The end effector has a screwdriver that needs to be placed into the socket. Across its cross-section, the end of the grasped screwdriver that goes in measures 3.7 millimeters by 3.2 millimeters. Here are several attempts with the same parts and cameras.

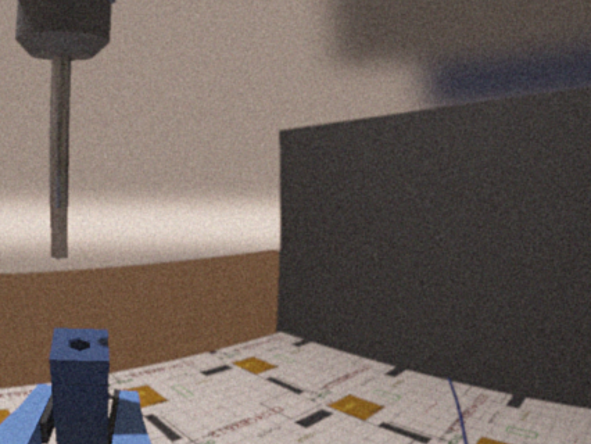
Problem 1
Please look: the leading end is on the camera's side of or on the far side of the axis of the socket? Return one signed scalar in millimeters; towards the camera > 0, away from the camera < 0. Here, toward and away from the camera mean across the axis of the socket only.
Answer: -6.6

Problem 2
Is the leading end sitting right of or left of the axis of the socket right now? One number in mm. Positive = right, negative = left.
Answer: -3.6

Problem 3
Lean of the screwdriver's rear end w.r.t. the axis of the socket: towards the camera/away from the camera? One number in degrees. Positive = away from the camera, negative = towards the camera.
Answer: 3

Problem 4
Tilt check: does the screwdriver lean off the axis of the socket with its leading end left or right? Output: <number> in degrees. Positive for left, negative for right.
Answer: -1

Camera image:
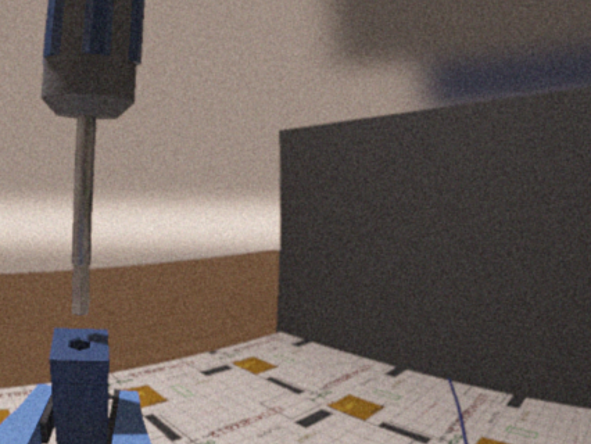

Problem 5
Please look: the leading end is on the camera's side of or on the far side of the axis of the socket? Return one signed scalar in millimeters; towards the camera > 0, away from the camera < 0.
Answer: -4.0

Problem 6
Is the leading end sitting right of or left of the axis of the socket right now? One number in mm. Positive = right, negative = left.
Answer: 0.2

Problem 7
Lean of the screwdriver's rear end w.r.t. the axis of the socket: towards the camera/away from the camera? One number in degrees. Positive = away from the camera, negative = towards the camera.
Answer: 8

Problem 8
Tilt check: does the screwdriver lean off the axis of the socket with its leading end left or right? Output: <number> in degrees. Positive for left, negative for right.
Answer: 1

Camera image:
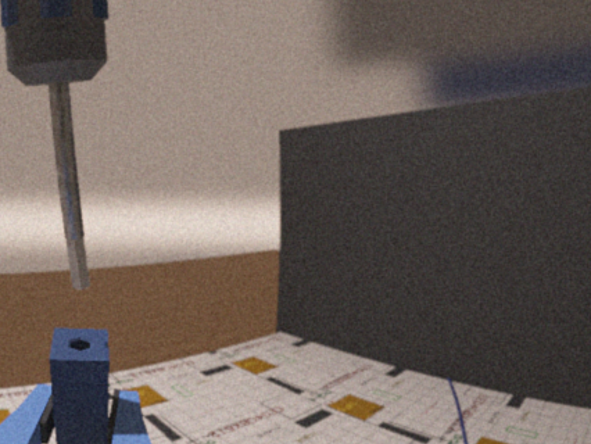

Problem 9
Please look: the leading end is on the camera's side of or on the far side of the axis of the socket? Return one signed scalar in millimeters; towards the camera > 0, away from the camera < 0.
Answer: -3.6

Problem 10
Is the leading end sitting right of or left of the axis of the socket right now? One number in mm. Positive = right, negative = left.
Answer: 0.4

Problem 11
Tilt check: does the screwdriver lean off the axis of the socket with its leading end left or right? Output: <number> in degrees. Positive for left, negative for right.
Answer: -7

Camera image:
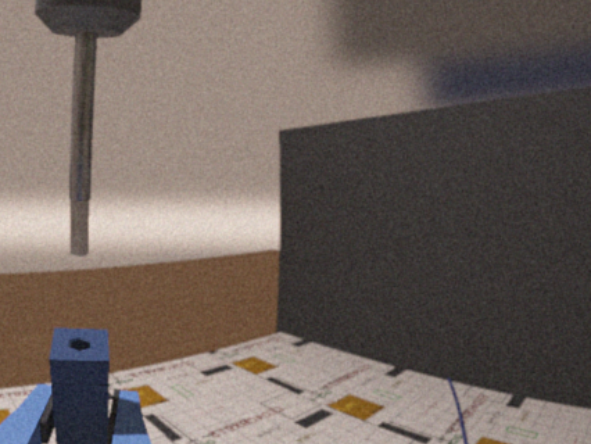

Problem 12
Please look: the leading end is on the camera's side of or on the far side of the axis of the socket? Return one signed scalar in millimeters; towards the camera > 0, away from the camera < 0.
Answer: 0.0

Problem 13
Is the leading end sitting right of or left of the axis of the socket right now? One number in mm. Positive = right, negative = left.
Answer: 0.0

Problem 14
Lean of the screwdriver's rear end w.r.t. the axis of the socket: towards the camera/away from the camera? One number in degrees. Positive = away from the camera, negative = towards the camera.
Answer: 0

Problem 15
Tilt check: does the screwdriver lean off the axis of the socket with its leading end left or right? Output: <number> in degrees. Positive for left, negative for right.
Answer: 0

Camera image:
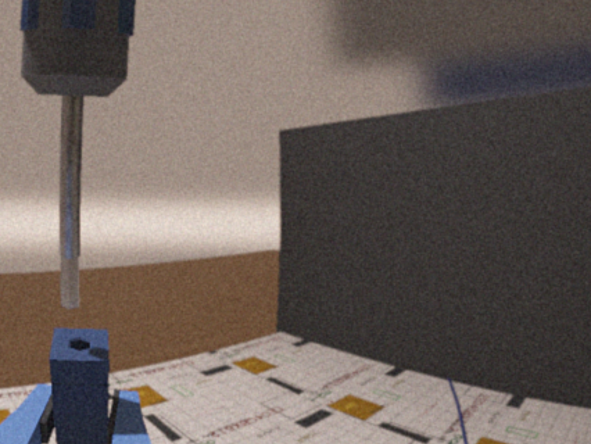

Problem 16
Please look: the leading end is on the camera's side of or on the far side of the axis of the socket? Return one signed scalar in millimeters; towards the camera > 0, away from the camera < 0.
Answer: -0.3

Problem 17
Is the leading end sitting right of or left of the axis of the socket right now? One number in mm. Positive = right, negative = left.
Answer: -1.7

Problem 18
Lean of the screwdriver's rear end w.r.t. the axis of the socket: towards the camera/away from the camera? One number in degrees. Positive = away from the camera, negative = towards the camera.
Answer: 0

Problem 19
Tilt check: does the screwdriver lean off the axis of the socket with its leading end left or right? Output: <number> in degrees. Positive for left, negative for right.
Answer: 0

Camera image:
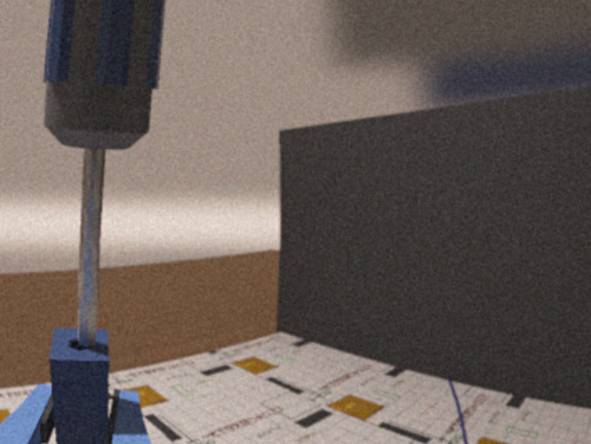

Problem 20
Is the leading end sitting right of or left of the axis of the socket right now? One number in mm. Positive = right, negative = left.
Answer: 1.3

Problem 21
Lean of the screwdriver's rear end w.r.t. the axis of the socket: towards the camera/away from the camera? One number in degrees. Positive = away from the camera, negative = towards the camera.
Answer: 0

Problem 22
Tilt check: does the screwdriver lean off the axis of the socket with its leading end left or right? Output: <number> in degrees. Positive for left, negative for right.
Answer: 2

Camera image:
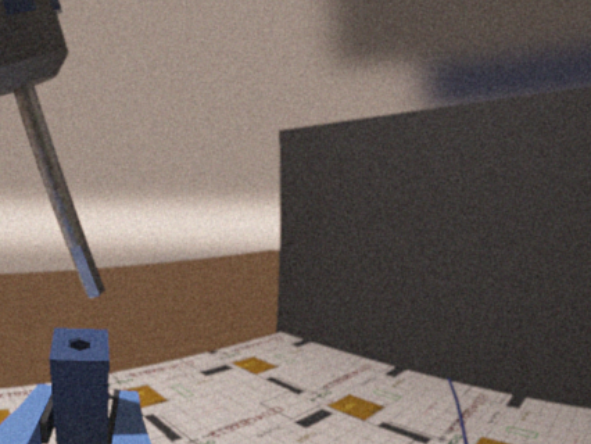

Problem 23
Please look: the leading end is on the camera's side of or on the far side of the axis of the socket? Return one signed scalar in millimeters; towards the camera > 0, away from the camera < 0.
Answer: 1.7

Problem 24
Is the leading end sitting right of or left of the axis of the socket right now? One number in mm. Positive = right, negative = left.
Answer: 3.0

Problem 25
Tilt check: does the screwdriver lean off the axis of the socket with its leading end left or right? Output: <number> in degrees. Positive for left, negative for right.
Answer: -20
